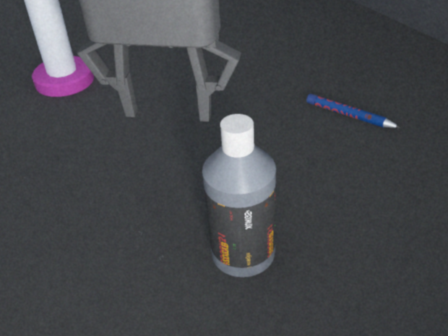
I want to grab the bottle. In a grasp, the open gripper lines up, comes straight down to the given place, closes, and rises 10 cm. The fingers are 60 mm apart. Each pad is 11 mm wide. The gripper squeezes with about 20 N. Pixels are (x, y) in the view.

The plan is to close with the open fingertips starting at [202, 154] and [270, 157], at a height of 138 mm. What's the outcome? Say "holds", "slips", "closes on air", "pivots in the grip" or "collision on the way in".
holds
